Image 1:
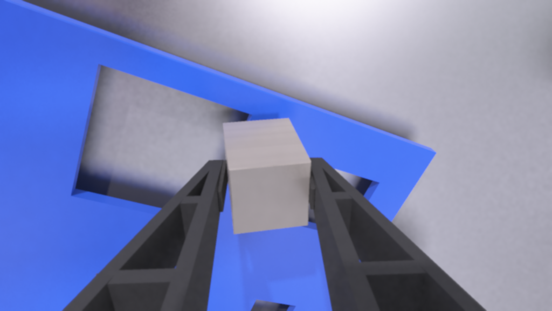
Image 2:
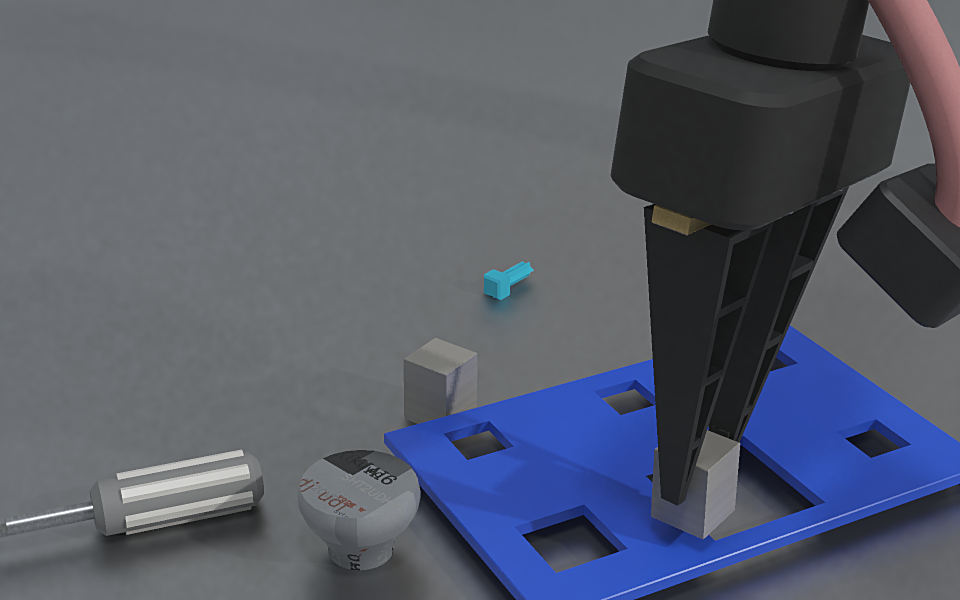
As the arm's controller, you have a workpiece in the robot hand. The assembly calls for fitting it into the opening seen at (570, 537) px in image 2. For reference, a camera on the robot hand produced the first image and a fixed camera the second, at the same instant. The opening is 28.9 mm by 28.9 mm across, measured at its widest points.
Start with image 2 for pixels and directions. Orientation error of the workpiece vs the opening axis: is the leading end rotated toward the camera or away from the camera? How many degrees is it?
0°
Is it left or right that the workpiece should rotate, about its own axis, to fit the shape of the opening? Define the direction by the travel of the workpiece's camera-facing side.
Left
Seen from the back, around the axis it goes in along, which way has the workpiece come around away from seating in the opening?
Counterclockwise
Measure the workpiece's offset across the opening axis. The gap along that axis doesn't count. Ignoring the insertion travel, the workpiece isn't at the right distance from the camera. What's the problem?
It's too far from the camera.
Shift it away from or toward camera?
Toward
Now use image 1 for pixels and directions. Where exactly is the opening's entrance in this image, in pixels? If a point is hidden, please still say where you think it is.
(332, 202)
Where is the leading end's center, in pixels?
(257, 149)
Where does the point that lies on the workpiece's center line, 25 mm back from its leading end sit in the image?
(268, 191)
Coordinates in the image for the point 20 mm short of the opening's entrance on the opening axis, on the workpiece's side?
(348, 235)
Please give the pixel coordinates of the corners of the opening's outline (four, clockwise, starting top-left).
(316, 163), (379, 182), (346, 237), (285, 222)
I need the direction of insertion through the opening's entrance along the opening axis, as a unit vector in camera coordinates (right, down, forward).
[-0.16, -0.47, 0.87]
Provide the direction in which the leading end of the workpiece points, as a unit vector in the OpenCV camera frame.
[-0.18, -0.49, 0.86]
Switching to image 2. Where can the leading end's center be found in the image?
(692, 513)
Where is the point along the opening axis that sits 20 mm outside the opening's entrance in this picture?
(573, 490)
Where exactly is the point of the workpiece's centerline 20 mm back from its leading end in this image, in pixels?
(696, 466)
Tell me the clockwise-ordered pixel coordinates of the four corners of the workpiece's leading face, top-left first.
(650, 517), (683, 488), (734, 510), (703, 540)
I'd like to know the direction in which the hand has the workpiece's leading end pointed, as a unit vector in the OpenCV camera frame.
[0.02, 0.88, 0.48]
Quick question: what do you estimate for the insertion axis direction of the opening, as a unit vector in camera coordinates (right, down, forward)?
[-0.01, 0.88, 0.47]
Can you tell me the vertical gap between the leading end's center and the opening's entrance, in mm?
7.3 mm
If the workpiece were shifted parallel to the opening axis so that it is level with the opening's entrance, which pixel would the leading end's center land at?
(691, 530)
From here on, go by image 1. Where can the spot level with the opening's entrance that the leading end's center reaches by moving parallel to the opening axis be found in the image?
(254, 139)
